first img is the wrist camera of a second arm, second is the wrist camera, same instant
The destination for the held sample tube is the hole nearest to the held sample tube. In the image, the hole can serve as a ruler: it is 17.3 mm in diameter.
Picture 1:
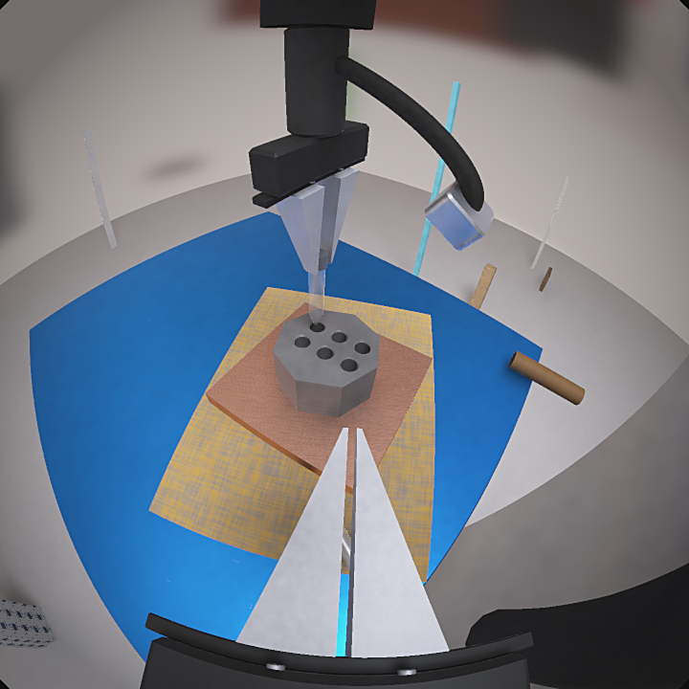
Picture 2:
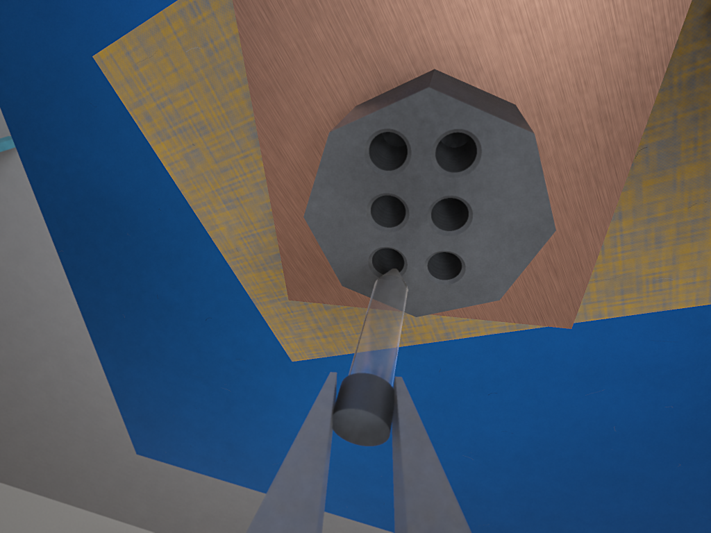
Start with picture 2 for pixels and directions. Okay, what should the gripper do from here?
Move the held sample tube 4 mm left and 2 mm away from the camera. Then push it straight in.
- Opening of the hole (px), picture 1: (317, 326)
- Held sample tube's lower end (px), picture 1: (315, 323)
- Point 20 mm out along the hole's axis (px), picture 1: (317, 312)
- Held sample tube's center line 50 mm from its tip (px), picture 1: (316, 286)
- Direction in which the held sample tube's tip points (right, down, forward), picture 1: [-0.08, 0.70, 0.71]
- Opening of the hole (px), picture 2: (387, 263)
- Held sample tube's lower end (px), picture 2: (394, 271)
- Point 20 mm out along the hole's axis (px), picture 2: (381, 286)
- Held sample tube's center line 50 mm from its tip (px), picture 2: (378, 342)
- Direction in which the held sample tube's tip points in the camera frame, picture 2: [0.21, -0.55, 0.81]
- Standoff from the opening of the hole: 8 mm
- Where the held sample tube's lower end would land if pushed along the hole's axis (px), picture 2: (396, 263)
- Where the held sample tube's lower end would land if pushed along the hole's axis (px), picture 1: (315, 328)
